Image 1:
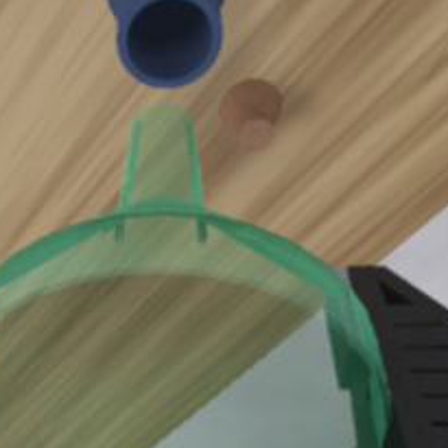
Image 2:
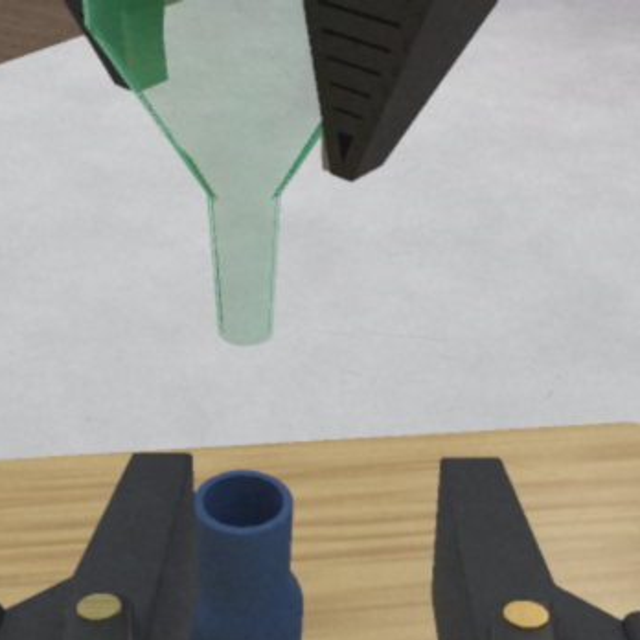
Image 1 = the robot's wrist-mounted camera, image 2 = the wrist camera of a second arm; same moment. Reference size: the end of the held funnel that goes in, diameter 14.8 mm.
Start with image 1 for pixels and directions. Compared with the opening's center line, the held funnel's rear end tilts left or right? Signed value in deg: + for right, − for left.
-1
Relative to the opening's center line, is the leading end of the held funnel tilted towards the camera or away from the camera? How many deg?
0°
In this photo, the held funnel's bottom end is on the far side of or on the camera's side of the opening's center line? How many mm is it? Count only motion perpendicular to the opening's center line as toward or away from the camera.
Camera's side, 2.5 mm
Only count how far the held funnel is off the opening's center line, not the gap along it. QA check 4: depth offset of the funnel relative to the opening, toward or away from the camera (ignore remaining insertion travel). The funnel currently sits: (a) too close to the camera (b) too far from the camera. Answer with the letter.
a
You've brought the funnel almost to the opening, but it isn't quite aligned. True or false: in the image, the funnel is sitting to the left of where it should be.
True
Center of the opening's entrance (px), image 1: (169, 40)
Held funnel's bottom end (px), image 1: (162, 132)
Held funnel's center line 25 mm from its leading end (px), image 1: (161, 209)
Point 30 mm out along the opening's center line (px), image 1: (172, 105)
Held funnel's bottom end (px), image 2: (245, 332)
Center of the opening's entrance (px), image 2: (243, 500)
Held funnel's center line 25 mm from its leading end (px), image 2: (244, 224)
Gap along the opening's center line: 44.7 mm
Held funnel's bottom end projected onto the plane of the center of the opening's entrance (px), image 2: (244, 491)
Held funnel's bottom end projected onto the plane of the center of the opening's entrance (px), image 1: (159, 30)
